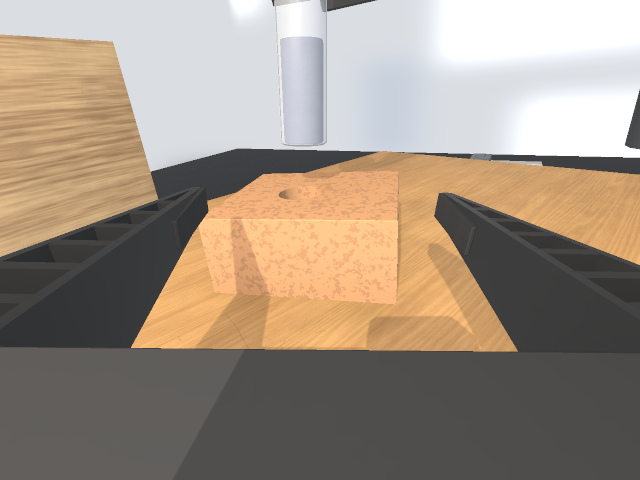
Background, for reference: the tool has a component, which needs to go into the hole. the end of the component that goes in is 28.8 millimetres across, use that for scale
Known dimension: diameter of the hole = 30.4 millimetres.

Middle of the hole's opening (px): [301, 192]
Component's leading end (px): [304, 144]
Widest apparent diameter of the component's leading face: 41 px
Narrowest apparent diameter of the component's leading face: 5 px
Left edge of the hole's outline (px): [278, 194]
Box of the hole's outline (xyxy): [278, 186, 324, 199]
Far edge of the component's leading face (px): [303, 141]
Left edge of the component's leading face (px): [283, 144]
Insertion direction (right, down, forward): [0.08, 0.91, 0.41]
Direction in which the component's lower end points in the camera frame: [0.01, 0.93, 0.37]
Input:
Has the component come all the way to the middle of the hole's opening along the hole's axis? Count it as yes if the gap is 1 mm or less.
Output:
No
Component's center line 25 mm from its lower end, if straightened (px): [300, 101]
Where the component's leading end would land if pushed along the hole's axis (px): [308, 190]
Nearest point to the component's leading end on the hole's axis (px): [296, 145]
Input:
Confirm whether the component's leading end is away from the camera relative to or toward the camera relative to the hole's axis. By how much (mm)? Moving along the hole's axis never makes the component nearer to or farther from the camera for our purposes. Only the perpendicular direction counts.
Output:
Unclear from this view: somewhere between 4.0 mm toward and 6.0 mm away. I'd look again from closer, or from another side.
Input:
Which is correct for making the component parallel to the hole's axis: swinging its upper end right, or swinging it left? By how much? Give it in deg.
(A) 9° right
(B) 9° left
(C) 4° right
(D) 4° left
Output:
D
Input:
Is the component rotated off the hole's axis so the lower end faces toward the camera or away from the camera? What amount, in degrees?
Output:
2° toward
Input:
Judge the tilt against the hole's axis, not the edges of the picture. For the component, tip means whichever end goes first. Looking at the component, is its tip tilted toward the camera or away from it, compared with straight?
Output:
toward
